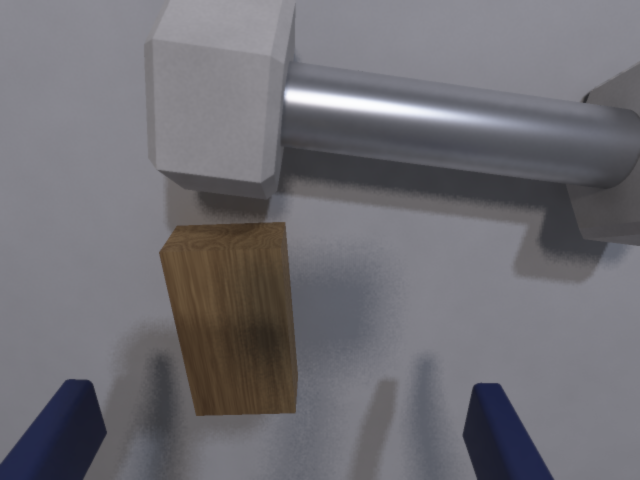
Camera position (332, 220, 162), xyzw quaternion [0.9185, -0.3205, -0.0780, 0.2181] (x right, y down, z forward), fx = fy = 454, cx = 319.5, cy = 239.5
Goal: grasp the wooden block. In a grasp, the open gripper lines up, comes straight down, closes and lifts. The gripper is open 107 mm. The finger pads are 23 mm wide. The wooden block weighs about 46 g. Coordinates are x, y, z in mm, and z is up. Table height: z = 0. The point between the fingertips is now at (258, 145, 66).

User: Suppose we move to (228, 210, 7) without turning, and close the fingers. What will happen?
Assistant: A finger hits the wooden block on the way in.
